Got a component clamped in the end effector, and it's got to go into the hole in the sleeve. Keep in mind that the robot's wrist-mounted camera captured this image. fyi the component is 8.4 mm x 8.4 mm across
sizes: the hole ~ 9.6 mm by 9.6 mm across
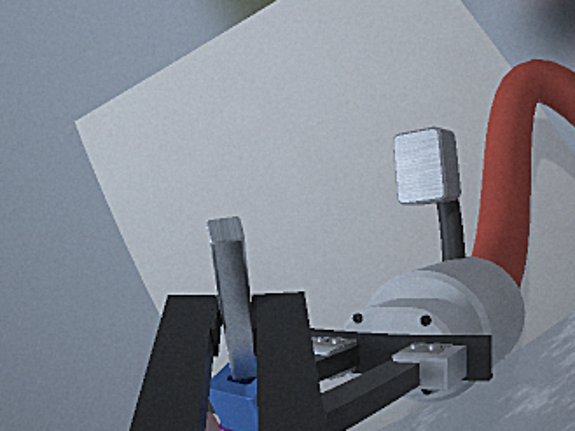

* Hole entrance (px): [245, 373]
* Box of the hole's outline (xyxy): [225, 362, 266, 385]
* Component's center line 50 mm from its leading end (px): [230, 272]
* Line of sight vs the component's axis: 30.8°
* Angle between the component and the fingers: 67.4°
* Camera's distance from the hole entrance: 20.1 cm
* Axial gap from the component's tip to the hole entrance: 2.2 mm
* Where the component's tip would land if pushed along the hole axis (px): [246, 373]
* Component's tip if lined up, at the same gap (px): [243, 368]
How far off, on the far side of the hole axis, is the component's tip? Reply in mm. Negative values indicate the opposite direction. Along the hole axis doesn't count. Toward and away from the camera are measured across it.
0.1
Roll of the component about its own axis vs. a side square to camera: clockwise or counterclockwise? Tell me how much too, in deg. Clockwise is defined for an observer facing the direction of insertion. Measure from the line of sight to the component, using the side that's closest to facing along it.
Hard to tell from this view: somewhere between 19.0° clockwise and 10.0° counterclockwise. A closer look or another angle would help.
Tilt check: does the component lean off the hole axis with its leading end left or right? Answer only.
Left
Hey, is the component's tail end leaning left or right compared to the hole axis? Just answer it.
Right
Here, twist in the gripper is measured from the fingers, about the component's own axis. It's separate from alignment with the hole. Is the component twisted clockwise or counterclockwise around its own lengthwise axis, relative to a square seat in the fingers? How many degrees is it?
Hard to tell from this view: probably between 6.0° clockwise and 23.0° counterclockwise. A closer look or another angle would help.
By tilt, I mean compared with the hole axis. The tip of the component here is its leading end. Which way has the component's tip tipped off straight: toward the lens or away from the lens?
Away from the lens, by 26.1°.
